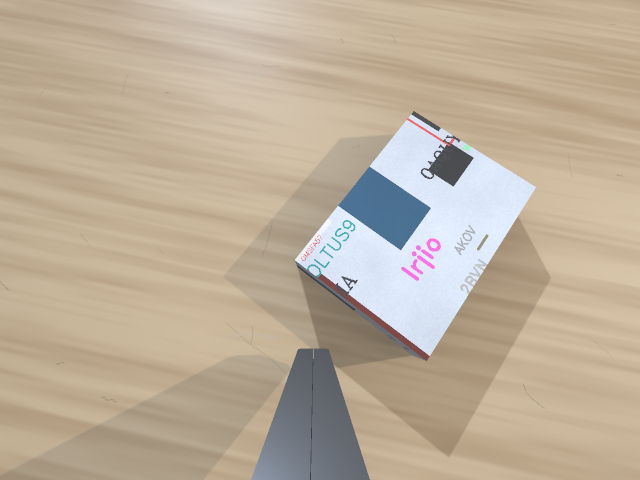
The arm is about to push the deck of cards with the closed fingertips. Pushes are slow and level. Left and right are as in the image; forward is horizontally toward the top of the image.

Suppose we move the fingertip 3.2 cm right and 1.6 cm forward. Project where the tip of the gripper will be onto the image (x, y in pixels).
[395, 311]

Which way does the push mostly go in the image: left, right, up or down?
right

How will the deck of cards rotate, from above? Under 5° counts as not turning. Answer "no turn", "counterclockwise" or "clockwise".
counterclockwise

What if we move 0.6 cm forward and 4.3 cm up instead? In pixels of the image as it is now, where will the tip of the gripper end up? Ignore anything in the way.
[310, 350]
